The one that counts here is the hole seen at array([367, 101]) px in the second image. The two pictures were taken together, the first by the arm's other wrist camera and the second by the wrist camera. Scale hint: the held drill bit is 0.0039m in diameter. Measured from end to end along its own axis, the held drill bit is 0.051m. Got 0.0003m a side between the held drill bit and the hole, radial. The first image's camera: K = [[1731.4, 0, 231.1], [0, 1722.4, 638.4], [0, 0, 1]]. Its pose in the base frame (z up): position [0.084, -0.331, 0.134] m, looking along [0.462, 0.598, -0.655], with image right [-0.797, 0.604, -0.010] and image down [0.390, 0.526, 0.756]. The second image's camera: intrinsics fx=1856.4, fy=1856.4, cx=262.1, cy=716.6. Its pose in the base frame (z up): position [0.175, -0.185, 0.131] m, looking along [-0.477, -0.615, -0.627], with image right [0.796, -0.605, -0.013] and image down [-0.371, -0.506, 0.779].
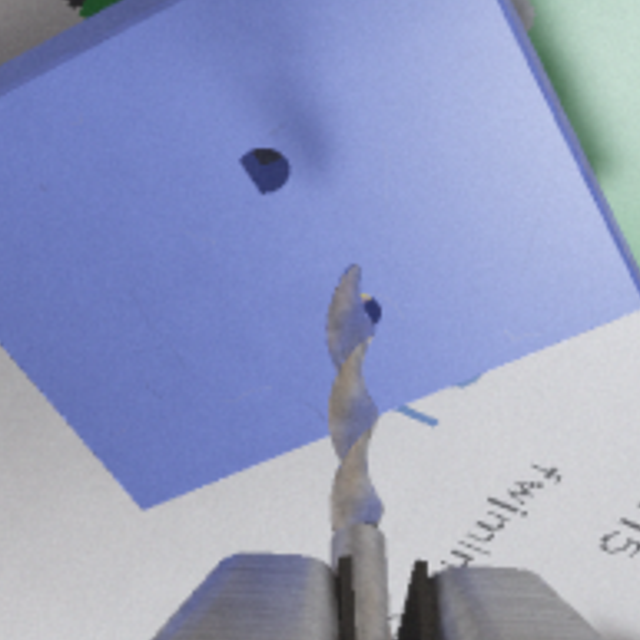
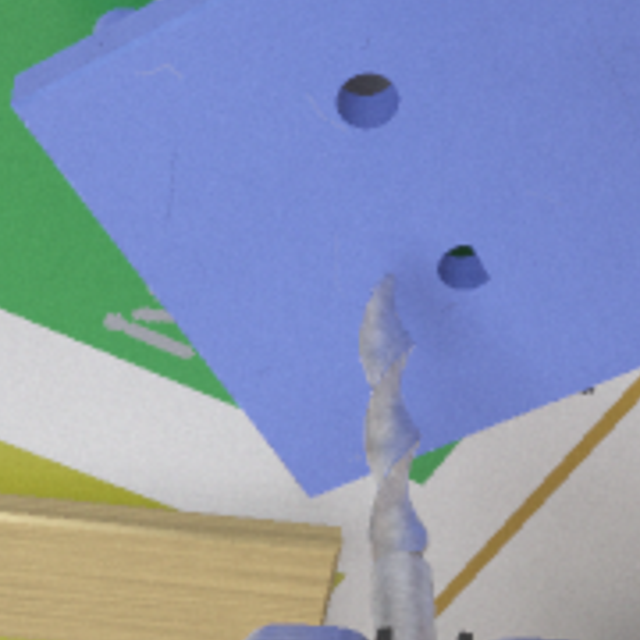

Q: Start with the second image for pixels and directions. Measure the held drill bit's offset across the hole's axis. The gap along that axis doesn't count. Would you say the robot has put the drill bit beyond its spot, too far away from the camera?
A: Yes
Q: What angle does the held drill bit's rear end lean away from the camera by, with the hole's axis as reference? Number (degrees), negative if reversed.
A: -1
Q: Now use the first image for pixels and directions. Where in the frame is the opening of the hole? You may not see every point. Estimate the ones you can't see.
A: x=355, y=313
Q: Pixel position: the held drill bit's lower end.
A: x=349, y=282
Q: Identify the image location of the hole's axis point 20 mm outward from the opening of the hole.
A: x=364, y=471
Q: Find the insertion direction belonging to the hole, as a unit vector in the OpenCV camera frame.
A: [0.01, -0.76, 0.65]
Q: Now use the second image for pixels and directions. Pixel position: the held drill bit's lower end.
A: x=383, y=293
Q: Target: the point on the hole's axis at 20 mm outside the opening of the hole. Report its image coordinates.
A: x=374, y=277
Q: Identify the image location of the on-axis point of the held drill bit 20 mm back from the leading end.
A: x=395, y=481
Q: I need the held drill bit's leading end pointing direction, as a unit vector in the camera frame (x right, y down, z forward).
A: [0.00, -0.77, 0.64]
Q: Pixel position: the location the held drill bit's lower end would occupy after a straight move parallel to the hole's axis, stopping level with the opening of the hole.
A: x=380, y=219
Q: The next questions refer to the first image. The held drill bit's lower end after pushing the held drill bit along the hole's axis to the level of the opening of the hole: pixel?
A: x=345, y=217
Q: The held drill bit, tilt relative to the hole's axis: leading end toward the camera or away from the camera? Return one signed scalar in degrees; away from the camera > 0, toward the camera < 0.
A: -1
